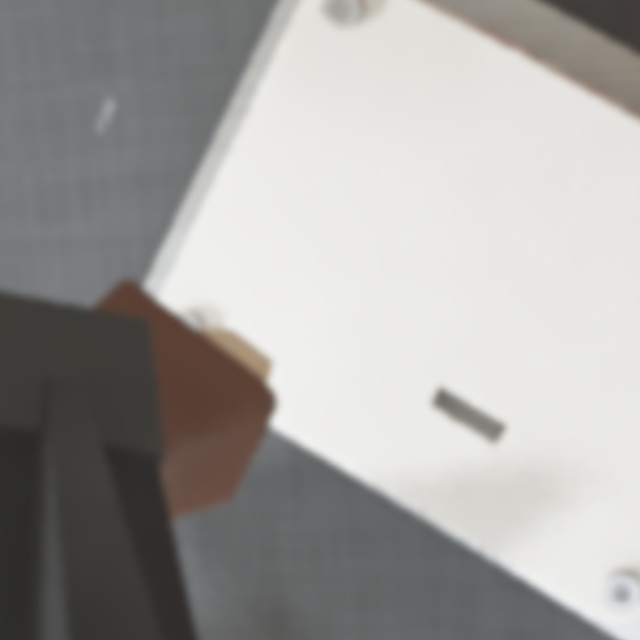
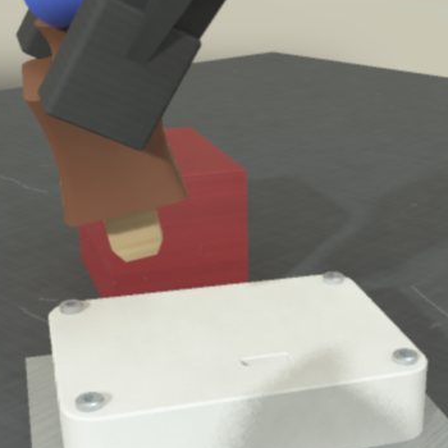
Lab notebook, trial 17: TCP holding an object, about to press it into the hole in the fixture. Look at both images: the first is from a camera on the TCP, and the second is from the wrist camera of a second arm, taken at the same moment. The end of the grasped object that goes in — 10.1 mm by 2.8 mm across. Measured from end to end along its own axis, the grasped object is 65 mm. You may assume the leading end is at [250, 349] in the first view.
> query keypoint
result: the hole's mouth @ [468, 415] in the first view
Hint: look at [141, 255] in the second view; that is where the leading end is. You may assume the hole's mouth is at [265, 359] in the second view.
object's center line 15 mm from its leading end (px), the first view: [177, 390]
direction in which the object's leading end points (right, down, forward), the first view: [0.65, -0.37, 0.67]
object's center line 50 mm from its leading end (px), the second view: [75, 16]
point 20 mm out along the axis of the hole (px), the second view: [264, 274]
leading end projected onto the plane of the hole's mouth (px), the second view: [148, 372]
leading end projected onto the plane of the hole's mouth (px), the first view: [304, 310]

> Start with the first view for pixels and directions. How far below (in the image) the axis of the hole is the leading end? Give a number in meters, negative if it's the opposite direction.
-0.0114

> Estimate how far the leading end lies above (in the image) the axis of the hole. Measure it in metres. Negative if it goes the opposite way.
0.0114

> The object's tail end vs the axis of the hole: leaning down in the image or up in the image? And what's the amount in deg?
down, 8 deg

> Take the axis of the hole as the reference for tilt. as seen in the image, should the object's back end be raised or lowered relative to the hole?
it should be raised.

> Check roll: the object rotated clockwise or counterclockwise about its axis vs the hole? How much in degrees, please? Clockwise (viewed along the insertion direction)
clockwise, 3 deg

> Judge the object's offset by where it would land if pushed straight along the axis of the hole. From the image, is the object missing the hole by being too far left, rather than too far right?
Yes

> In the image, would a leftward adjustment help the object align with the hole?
No

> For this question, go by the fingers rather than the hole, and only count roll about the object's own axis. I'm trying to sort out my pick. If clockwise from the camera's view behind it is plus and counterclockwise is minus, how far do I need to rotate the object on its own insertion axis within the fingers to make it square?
-6°

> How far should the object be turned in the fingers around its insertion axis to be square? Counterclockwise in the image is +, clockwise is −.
6°

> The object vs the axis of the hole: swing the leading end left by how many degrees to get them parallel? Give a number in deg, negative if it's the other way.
16

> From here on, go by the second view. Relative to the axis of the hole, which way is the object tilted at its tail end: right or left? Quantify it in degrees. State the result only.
left, 8 deg
